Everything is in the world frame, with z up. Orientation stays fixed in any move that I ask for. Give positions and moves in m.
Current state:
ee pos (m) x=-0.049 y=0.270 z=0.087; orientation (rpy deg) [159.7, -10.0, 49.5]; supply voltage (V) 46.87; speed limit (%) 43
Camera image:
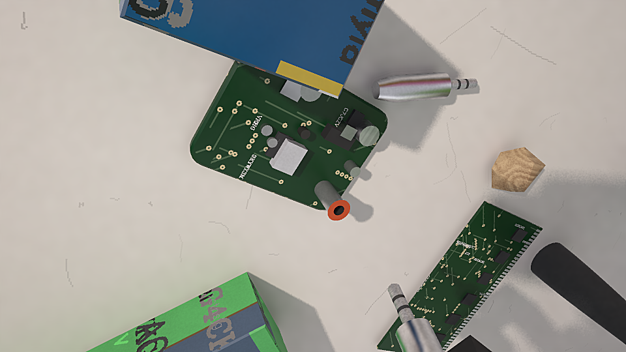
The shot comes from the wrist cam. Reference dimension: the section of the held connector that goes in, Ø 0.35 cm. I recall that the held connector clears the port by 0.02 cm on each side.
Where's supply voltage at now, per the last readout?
46.87 V
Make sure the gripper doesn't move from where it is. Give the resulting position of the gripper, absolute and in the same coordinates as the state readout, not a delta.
x=-0.049 y=0.270 z=0.087
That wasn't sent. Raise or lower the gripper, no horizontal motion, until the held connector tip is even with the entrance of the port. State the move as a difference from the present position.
x=0.000 y=0.000 z=-0.038
